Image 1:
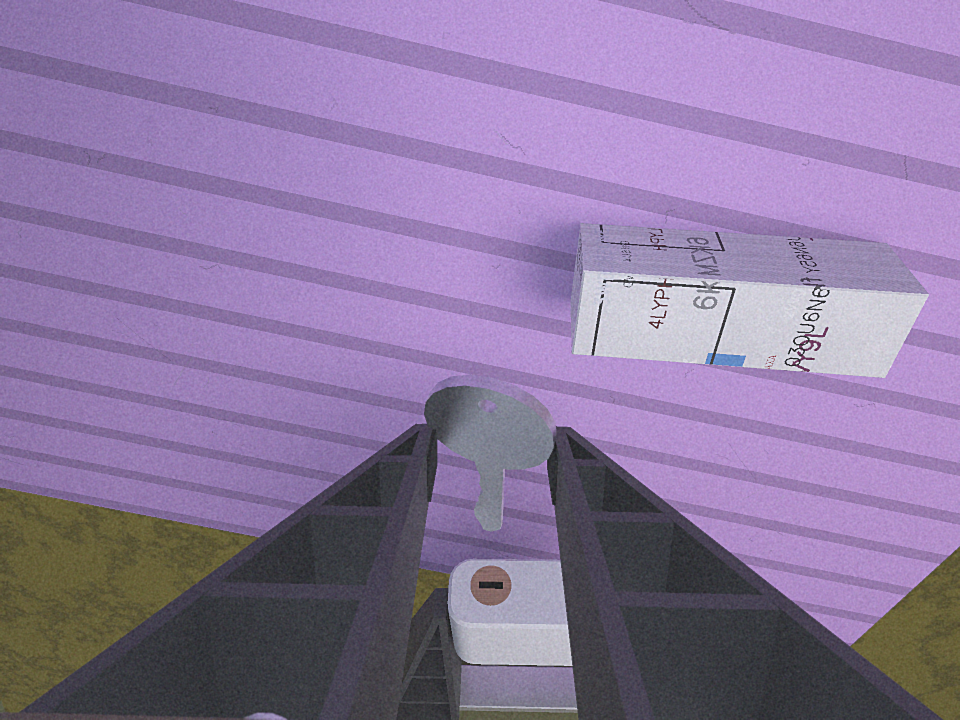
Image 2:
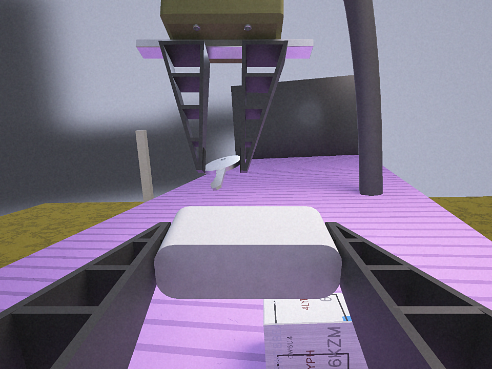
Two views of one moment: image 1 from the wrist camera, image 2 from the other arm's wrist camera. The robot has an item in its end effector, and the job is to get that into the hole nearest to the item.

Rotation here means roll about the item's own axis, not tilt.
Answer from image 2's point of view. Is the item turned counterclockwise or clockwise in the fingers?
Counterclockwise
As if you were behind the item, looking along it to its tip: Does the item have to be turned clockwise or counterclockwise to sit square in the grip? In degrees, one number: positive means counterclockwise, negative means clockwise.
15
